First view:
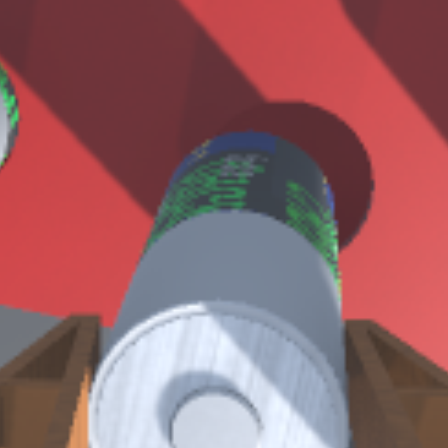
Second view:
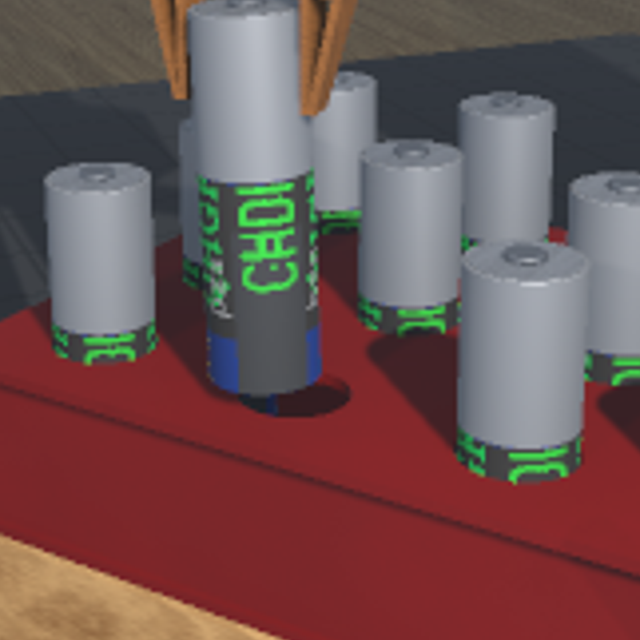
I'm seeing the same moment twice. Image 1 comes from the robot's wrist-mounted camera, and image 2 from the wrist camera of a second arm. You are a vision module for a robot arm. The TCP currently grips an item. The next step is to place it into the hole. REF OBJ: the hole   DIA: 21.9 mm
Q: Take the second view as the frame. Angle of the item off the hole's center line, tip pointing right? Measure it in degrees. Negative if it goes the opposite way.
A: 2
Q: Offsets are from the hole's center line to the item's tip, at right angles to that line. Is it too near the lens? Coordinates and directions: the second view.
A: Yes
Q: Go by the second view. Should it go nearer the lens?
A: No
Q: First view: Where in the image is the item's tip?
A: (248, 213)
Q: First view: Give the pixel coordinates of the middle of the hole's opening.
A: (285, 185)
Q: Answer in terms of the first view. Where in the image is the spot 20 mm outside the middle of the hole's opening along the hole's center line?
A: (290, 225)
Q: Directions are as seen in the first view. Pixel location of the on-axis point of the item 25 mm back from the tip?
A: (240, 270)
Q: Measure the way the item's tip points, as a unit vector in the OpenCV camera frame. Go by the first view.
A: [0.13, -0.17, 0.98]
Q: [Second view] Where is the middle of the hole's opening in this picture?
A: (293, 392)
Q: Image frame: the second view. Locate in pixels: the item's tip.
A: (265, 373)
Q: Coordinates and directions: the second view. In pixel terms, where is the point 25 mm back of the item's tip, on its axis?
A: (259, 247)
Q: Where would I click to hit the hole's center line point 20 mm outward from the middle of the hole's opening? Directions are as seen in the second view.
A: (293, 293)
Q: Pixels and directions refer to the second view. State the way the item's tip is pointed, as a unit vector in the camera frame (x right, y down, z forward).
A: [0.06, 0.96, 0.28]
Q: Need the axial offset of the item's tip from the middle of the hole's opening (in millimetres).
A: 4
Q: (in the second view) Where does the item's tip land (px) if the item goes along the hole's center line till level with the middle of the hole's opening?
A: (265, 394)
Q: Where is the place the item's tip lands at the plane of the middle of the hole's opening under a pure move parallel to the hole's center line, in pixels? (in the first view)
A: (248, 205)
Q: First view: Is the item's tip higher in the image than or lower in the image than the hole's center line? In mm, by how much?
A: 3 mm lower
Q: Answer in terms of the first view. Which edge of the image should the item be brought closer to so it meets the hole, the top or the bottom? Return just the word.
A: top
